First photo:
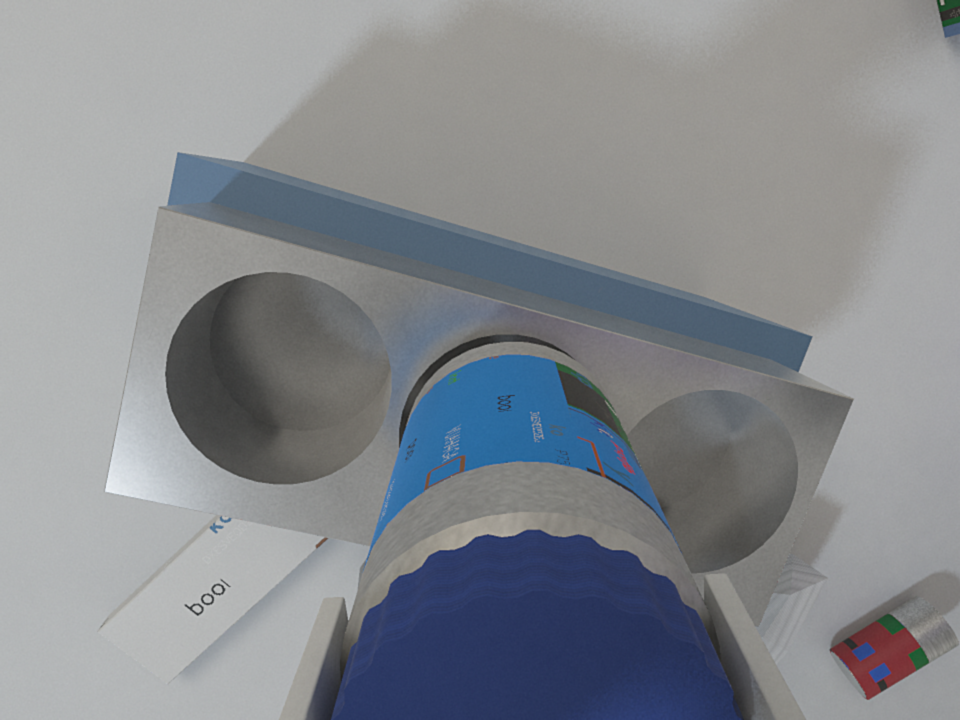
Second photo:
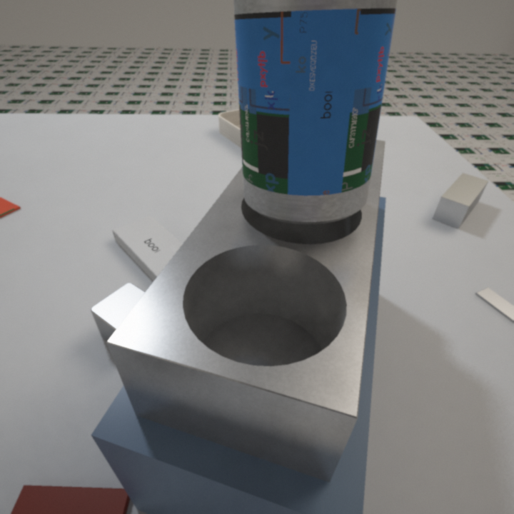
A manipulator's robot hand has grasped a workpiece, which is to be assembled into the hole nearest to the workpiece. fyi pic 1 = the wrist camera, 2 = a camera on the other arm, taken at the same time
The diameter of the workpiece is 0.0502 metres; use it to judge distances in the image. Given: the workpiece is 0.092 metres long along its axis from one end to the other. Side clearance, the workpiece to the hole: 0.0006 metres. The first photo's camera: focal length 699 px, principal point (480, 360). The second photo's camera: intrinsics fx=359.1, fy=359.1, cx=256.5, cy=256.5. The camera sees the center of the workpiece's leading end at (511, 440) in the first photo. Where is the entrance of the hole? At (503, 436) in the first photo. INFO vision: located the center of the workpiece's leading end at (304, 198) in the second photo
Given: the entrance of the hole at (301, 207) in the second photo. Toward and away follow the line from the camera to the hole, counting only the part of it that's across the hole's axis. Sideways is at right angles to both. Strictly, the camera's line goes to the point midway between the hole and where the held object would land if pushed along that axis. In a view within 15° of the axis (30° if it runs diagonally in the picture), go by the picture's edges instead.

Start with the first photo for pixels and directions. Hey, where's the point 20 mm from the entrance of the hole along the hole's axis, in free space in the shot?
(516, 467)
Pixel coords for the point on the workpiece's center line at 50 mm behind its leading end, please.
(520, 559)
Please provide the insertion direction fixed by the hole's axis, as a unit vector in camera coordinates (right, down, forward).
[-0.11, -0.24, 0.96]
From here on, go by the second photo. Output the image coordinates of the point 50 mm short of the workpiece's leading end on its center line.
(310, 62)
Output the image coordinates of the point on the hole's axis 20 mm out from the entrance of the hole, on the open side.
(306, 163)
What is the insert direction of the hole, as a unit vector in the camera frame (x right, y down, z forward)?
[-0.02, 0.76, 0.65]
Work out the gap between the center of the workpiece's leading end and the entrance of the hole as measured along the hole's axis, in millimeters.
5.2 mm
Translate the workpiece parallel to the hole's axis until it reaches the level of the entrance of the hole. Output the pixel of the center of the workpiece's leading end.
(303, 208)
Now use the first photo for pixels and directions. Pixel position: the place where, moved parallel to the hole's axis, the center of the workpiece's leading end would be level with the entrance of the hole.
(508, 433)
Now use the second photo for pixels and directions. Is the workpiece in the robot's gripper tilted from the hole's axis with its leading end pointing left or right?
Right
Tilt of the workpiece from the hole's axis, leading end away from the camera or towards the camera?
Towards
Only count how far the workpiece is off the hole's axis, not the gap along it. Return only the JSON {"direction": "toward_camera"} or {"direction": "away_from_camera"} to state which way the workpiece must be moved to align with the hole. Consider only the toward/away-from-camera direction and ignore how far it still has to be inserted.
{"direction": "away_from_camera"}
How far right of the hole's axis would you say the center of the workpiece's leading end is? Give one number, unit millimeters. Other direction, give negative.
0.9
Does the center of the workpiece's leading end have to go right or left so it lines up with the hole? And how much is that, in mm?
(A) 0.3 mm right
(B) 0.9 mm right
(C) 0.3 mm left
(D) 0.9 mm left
D
